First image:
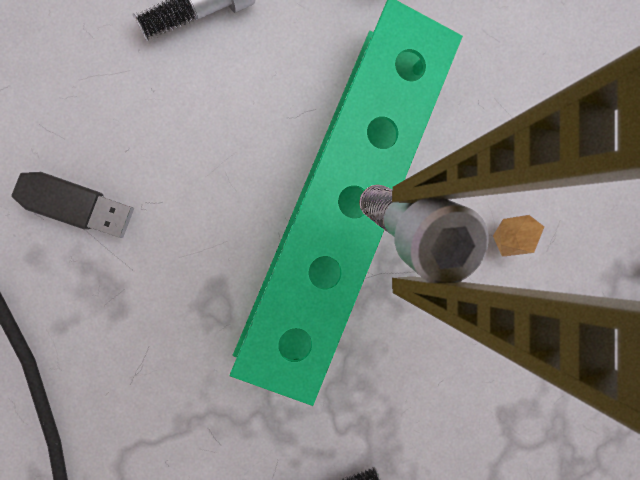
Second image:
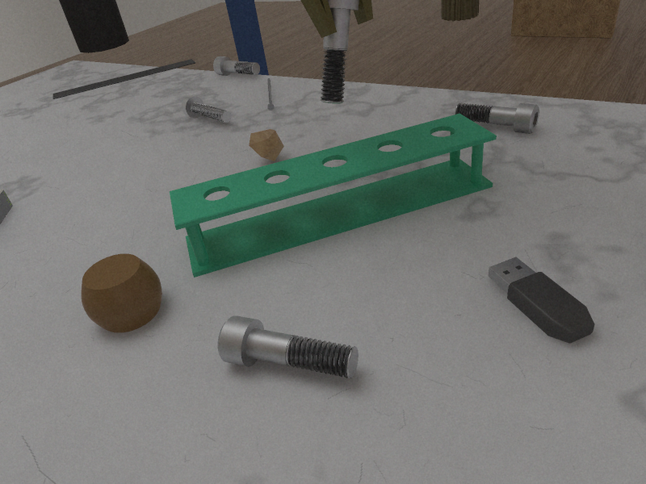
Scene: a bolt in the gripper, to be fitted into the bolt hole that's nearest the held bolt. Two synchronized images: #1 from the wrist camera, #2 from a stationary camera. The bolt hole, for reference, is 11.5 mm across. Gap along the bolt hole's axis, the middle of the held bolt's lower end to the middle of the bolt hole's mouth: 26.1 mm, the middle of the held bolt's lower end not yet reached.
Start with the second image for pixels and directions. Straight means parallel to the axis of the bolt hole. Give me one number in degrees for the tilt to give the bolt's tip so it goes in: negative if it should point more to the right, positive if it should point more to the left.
-11°
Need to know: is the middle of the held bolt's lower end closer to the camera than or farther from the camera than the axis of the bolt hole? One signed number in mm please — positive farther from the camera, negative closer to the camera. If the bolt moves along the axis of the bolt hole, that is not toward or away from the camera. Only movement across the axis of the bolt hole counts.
+1.0
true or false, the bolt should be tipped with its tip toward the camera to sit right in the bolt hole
false
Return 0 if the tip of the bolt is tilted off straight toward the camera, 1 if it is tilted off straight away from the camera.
0
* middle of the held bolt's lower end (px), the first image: (375, 201)
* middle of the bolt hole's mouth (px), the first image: (354, 201)
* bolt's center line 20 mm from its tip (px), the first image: (402, 217)
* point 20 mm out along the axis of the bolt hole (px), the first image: (371, 195)
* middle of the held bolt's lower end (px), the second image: (331, 101)
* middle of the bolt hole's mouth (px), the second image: (334, 160)
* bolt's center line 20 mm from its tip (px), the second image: (335, 49)
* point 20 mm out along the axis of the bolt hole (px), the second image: (328, 117)
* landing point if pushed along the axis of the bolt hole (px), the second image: (339, 159)
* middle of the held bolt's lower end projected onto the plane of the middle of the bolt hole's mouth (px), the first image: (352, 208)
